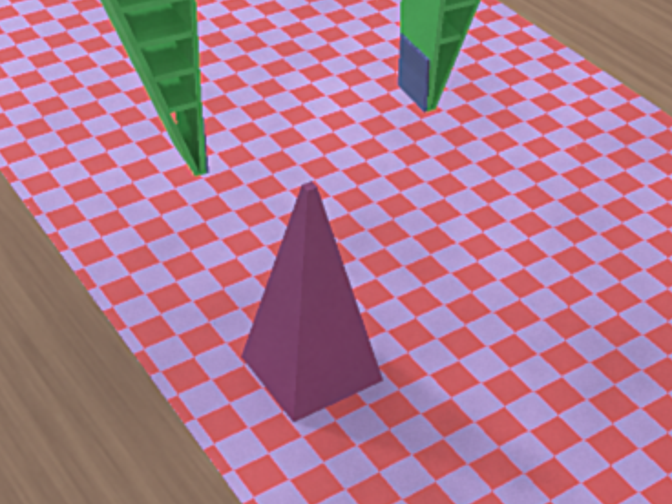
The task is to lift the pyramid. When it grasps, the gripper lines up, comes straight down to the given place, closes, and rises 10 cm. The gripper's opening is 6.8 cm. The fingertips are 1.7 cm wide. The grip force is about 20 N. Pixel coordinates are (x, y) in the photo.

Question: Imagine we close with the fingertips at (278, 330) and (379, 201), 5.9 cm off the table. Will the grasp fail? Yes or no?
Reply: Yes
